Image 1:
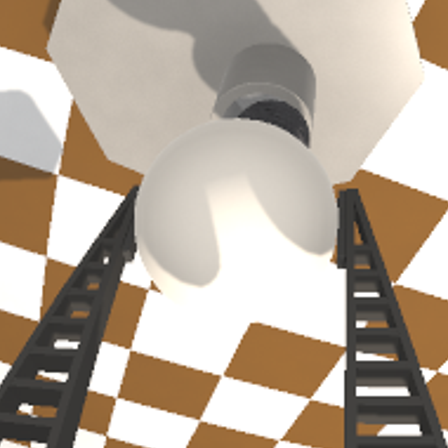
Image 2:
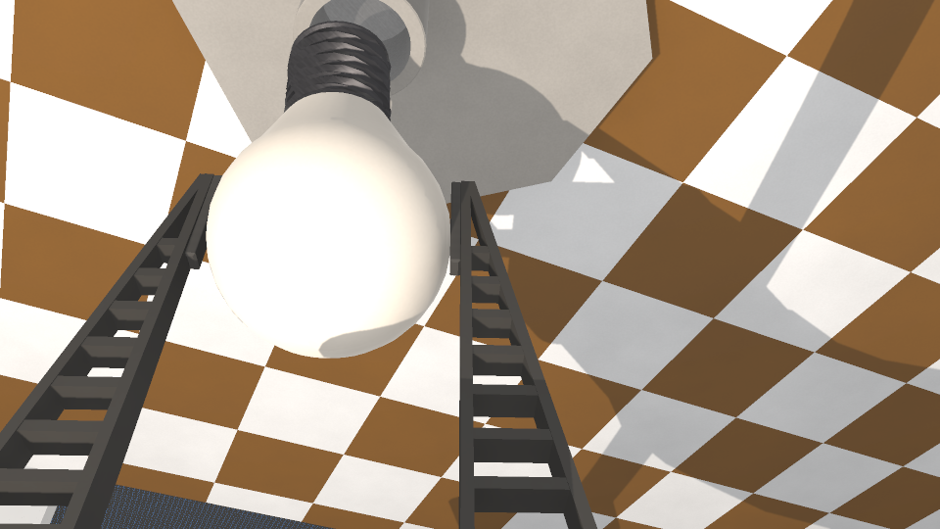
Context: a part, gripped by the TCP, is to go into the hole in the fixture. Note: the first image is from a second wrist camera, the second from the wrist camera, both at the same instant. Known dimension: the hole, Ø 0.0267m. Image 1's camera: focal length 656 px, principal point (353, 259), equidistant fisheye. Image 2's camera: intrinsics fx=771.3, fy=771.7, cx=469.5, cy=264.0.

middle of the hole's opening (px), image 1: (261, 127)
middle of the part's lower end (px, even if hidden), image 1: (272, 135)
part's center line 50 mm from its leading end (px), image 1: (241, 207)
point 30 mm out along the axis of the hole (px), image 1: (250, 182)
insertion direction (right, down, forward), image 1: [-0.01, -0.70, 0.72]
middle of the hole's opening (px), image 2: (359, 43)
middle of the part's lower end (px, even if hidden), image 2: (340, 59)
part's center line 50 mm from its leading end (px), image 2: (333, 212)
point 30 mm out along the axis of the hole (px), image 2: (347, 107)
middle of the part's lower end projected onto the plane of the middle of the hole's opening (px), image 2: (343, 47)
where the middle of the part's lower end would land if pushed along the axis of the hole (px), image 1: (274, 125)

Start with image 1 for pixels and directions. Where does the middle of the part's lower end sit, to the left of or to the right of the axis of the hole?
right

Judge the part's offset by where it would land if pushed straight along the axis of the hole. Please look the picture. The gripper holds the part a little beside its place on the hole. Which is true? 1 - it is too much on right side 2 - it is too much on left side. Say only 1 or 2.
1

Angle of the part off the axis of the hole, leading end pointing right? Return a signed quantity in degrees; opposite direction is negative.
6

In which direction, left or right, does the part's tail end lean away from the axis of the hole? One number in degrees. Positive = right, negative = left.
-6

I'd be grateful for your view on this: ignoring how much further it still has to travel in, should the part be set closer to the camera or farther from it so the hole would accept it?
farther

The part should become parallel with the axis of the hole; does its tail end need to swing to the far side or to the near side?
far side

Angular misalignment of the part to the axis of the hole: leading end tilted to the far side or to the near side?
far side

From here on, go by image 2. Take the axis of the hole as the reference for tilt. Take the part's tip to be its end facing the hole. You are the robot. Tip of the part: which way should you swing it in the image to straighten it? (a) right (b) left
a

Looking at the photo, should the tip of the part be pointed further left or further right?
It should be pointed further right.
